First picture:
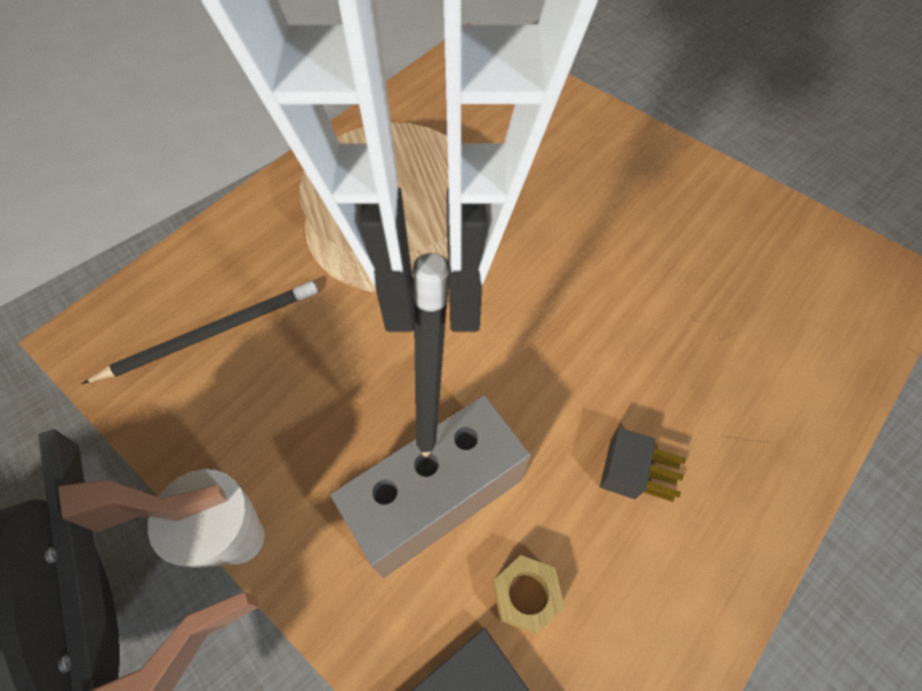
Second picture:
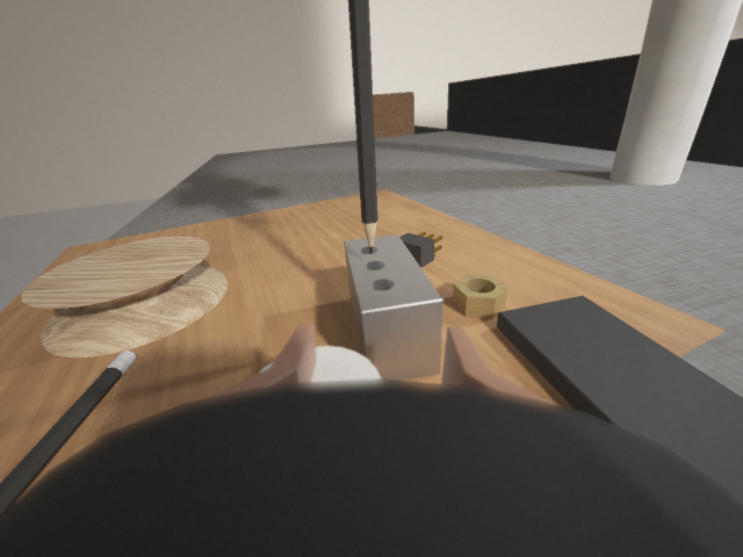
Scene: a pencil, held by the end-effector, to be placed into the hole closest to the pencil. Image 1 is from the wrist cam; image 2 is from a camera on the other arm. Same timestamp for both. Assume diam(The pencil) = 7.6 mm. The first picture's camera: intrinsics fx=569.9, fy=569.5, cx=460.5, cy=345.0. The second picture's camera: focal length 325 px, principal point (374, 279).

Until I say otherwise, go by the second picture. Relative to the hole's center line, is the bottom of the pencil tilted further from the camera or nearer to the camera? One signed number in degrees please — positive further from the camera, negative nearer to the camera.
-3

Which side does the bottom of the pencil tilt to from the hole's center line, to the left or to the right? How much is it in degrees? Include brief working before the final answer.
Bottom at (371, 253)
50 mm back along its center line: (365, 140)
If it were straight, that would be at (362, 141)
The difference has a component of 3.3 px to the right
At about 2.44 px/mm, that's 3.3 / 2.44 = 1.4 mm
Its rear end leans asin(1.4 / 50) = 2° that way, so its bottom points to the left
=> left, 2 degrees

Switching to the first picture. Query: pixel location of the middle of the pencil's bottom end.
(425, 456)

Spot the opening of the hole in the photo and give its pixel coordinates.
(426, 464)

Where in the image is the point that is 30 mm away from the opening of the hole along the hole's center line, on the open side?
(421, 439)

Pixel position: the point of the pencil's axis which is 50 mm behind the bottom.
(427, 408)

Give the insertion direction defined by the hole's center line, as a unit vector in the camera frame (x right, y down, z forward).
[0.00, 0.48, 0.88]

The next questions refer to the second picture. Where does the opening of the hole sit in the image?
(374, 265)

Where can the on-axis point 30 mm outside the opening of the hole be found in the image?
(370, 205)

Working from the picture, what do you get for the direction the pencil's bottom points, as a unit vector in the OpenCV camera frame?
[0.04, 0.90, 0.43]

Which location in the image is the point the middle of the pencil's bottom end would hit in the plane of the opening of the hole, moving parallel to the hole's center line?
(372, 265)

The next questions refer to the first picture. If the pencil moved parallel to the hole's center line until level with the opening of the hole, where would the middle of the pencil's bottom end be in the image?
(426, 461)
